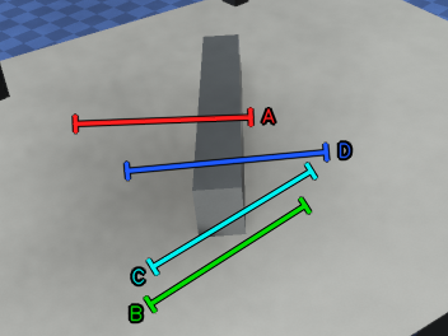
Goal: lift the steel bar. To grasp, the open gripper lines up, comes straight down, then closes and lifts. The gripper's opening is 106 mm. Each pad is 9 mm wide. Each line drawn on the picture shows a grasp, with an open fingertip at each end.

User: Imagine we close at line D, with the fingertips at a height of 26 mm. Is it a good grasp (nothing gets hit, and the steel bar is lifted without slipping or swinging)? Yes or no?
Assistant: No
